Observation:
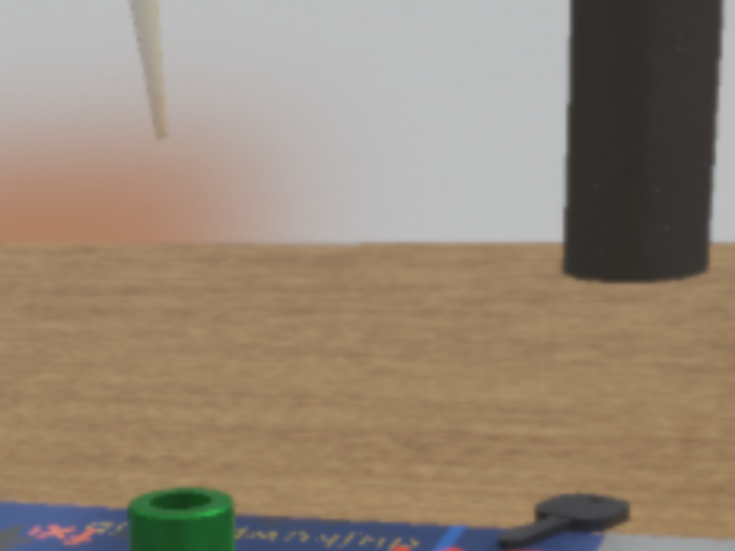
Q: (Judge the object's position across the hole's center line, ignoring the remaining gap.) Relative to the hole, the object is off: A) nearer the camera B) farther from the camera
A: B
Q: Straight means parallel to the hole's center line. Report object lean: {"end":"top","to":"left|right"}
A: {"end":"top","to":"left"}
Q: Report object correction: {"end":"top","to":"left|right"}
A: {"end":"top","to":"right"}
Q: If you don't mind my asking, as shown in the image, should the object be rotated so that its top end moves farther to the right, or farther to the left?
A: Its top end should move 5° farther to the right.
